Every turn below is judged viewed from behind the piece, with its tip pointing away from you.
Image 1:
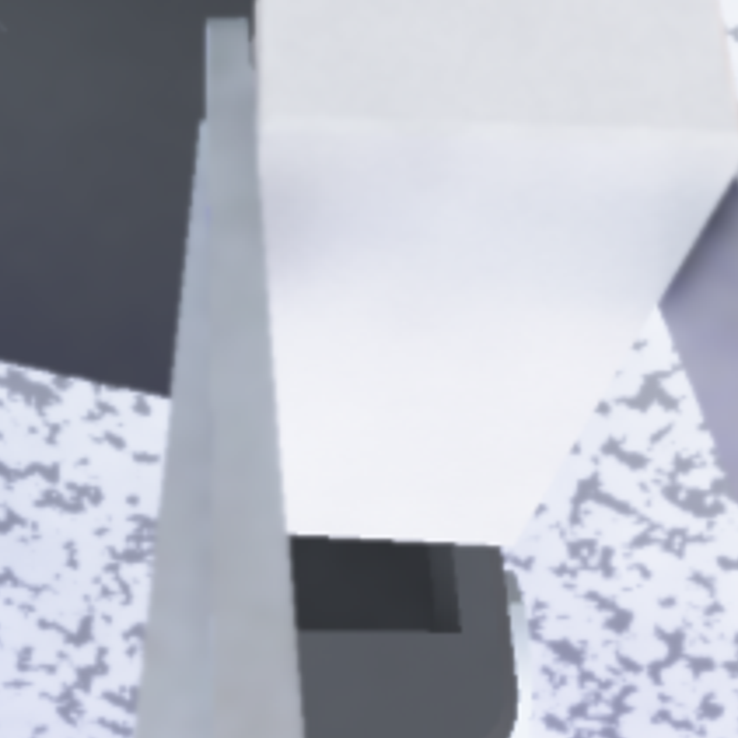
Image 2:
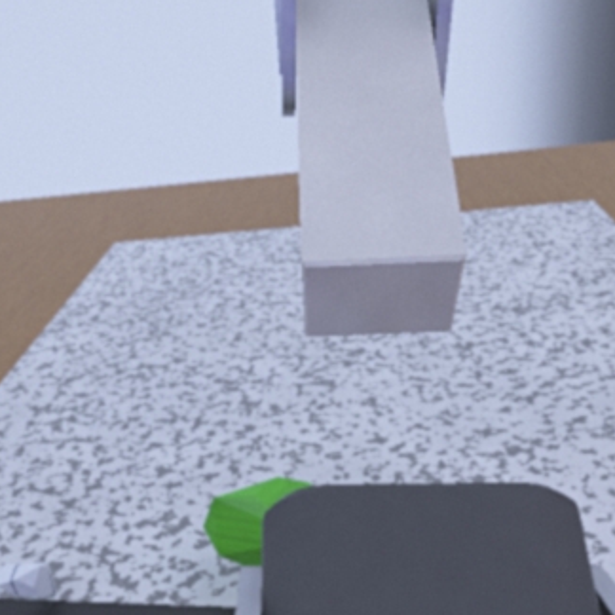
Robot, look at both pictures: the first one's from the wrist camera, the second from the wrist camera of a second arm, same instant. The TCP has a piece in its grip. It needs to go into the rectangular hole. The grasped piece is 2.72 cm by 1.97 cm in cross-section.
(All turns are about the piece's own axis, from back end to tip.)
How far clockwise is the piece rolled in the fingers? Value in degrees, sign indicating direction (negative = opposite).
2.6

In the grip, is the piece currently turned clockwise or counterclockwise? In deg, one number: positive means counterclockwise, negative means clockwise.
-2.6
